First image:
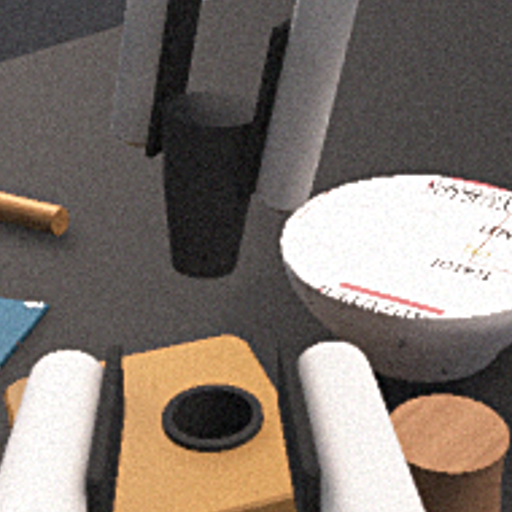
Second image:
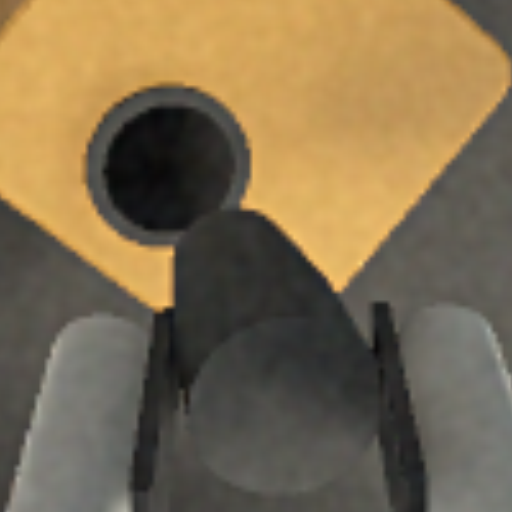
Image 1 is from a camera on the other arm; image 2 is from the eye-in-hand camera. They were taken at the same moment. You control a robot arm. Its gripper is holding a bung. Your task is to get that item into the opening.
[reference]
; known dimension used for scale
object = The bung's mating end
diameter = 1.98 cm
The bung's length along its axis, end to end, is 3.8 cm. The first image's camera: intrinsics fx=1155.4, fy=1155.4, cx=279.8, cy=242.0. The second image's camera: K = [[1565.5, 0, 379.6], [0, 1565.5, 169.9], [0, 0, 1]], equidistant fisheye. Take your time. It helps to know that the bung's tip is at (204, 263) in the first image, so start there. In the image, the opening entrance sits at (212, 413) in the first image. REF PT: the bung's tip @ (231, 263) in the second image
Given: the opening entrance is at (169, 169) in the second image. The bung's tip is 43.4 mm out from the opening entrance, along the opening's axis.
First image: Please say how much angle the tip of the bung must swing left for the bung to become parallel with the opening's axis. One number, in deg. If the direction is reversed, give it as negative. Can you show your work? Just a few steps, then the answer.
Tip at (204, 263)
30 mm back along its center line: (210, 143)
If it were straight, that would be at (197, 144)
The difference has a component of 13.0 px right
At about 4.58 px/mm, that's 13.0 / 4.58 = 2.8 mm
Its rear end leans asin(2.8 / 30) = 5° that way, so its tip points left
So: -5
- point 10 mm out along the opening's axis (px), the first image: (210, 381)
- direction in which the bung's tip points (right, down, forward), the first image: [-0.07, 0.88, 0.46]
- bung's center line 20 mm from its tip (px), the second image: (258, 332)
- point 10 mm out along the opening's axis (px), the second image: (181, 188)
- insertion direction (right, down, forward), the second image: [-0.30, -0.27, 0.91]
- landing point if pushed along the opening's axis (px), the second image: (169, 170)
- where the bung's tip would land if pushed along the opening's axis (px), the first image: (212, 413)
